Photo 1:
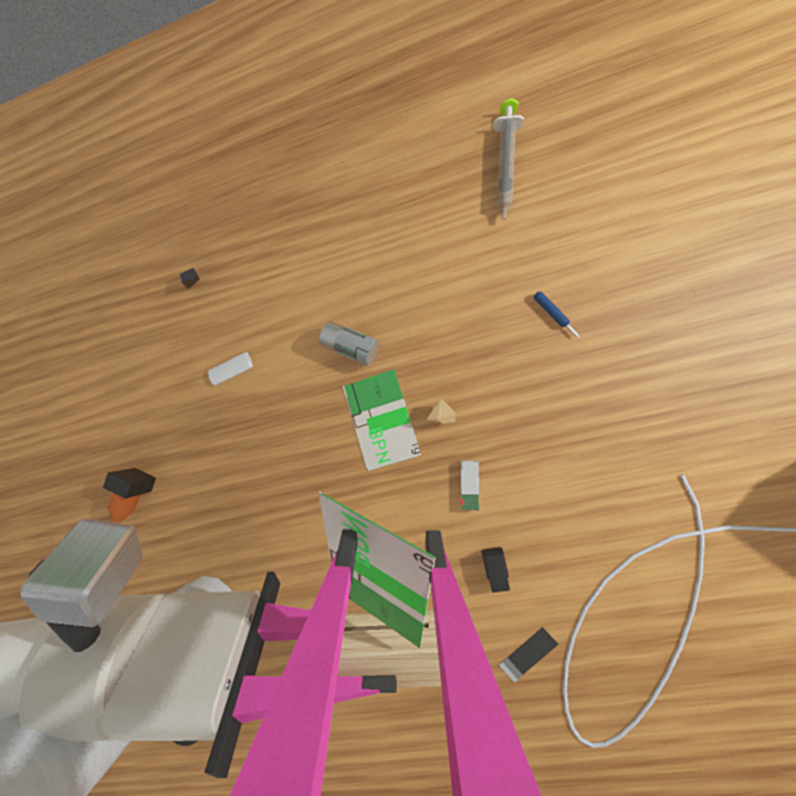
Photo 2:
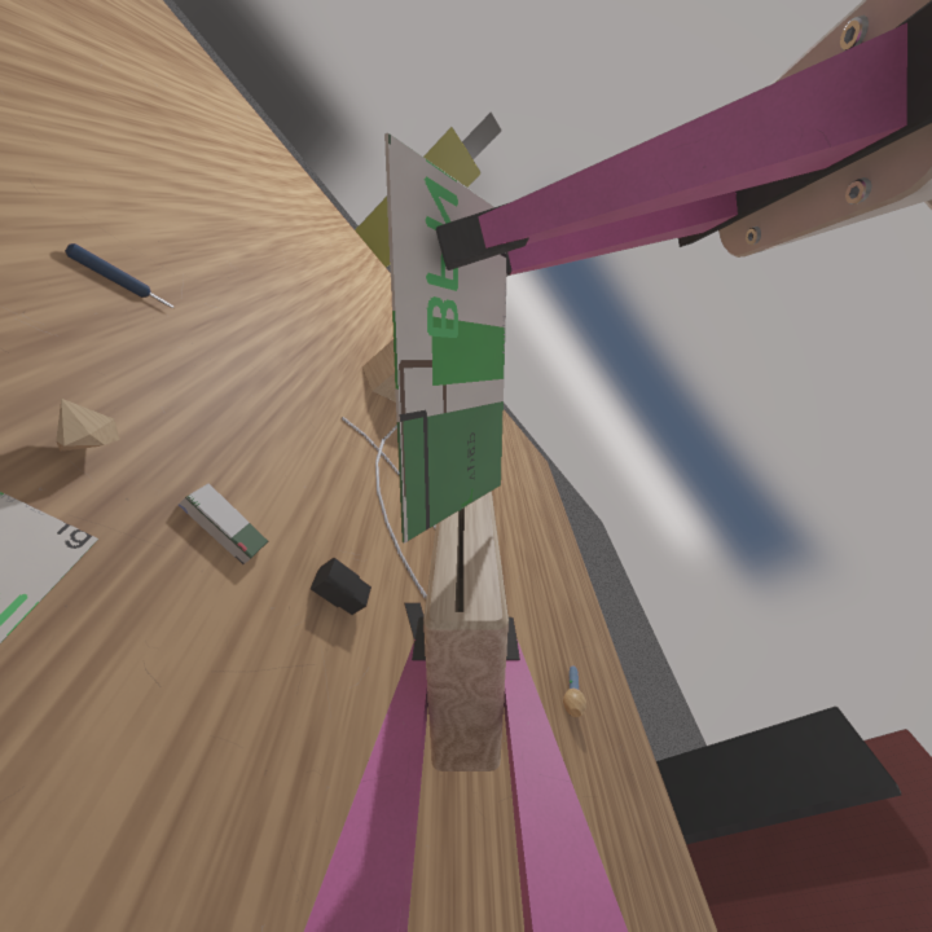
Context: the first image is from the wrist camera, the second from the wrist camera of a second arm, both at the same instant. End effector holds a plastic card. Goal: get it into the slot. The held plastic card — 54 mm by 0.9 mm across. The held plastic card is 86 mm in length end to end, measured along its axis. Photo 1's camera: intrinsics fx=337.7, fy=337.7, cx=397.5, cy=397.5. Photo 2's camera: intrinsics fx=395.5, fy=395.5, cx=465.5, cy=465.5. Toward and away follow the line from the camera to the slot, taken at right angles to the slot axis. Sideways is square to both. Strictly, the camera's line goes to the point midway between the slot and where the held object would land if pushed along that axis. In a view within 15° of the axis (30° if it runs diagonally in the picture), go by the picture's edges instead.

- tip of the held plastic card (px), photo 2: [460, 509]
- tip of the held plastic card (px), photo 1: [375, 616]
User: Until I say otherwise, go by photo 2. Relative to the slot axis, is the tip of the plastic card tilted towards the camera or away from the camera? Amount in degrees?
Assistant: 7.9° towards
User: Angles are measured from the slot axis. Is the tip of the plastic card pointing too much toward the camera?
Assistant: Yes
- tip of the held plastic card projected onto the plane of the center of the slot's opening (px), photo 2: [460, 548]
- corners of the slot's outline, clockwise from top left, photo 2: [458, 506], [464, 506], [463, 611], [454, 611]
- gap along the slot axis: 14.2 mm
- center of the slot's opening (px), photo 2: [460, 548]
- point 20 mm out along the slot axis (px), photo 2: [460, 492]
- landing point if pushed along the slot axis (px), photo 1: [379, 627]
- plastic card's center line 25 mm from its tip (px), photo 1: [375, 595]
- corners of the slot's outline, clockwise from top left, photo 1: [332, 627], [428, 623], [428, 627], [331, 632]
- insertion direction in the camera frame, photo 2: [0.00, 0.92, 0.39]
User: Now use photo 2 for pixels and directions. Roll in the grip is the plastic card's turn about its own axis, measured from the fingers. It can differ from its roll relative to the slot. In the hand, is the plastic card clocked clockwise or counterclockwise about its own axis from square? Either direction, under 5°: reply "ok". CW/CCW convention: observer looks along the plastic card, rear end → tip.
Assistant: clockwise
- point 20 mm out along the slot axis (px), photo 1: [374, 612]
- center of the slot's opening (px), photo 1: [379, 627]
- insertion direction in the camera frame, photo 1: [0.12, 0.81, 0.58]
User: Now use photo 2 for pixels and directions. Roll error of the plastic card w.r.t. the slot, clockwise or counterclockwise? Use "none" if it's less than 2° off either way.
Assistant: clockwise
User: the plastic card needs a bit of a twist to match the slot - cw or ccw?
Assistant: ccw
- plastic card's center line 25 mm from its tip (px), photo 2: [460, 428]
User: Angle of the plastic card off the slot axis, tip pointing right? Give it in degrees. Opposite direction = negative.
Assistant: -0.3
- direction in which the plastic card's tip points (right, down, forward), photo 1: [-0.02, 0.81, 0.59]
